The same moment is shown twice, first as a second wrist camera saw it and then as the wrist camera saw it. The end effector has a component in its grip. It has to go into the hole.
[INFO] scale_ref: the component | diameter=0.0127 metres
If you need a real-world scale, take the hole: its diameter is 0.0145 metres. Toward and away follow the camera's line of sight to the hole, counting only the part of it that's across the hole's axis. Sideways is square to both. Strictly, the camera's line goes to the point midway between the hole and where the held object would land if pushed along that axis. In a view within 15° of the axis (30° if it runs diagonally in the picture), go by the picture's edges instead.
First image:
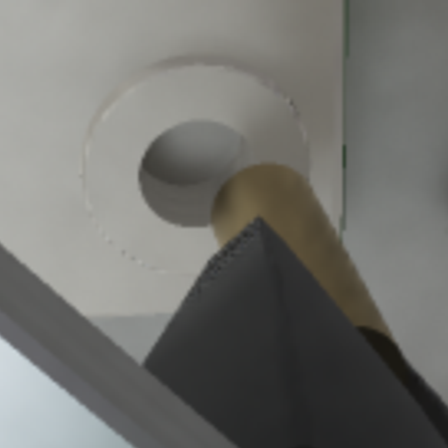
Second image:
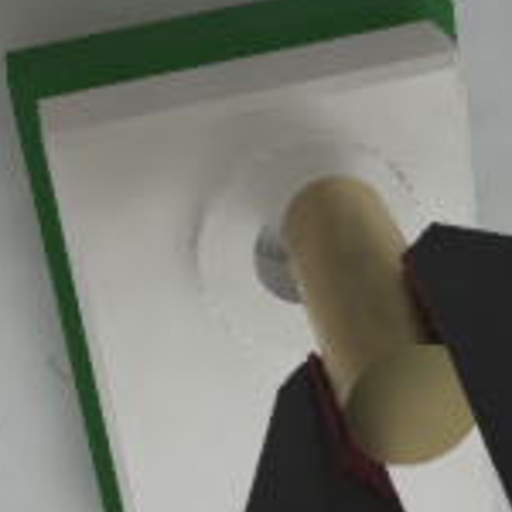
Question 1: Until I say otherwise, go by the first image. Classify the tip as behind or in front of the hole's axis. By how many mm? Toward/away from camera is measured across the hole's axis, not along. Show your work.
The first image: tip at (264, 213), hole at (197, 174)
The second image: tip at (335, 228), hole at (312, 251)
Let g be the gap along the axis, d the offset away from the first image's camera, and s the offset to the right in the first image
s ≈ 6.1 mm
In the first image it looks 6.6 mm out along the axis: 0.44 g + 0.89 d - 0.04 s = 6.6
In the second image it looks 3.5 mm across the axis (right is positive): 1.0 d + 0.01 s = 3.5
Solving: g = 8.6 mm, d = 3.4 mm
Final answer: Behind, 3.4 mm

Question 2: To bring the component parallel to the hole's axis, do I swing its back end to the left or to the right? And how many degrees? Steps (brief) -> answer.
Tip at (264, 213)
10 mm back along its center line: (281, 250)
If it were straight, that would be at (279, 254)
The difference has a component of 2.7 px to the right
At about 9.05 px/mm, that's 2.7 / 9.05 = 0.3 mm
Its back end leans asin(0.3 / 10) = 2° that way, so its tip points to the left
Final answer: Left, 2°

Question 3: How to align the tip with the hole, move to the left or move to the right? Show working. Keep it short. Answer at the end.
Tip at (264, 213), hole at (197, 174)
Gap along the axis ≈ 8.5 mm
Pushed straight in, it lands at (252, 182)
Its miss has a component of 49.5 px to the right
Scale that way ≈ 8.17 px/mm
Offset = 49.5 / 8.17 = 6.1 mm
Final answer: Left

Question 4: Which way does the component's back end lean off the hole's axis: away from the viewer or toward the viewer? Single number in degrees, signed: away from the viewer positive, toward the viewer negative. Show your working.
Tip at (264, 213)
10 mm back along its center line: (281, 250)
If it were straight, that would be at (279, 254)
The difference has a component of 2.9 px toward the viewer
At about 7.78 px/mm, that's 2.9 / 7.78 = 0.4 mm
Its back end leans asin(0.4 / 10) = 2° that way, so its tip points away from the viewer
Final answer: -2

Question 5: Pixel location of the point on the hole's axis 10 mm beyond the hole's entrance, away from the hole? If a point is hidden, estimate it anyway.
(208, 212)

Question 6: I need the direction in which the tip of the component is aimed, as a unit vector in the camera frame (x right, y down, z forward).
[0.01, -0.33, 0.95]

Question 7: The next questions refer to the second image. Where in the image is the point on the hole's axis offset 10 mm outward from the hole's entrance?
(331, 289)

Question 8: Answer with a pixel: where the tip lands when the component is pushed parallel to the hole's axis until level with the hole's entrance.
(318, 198)
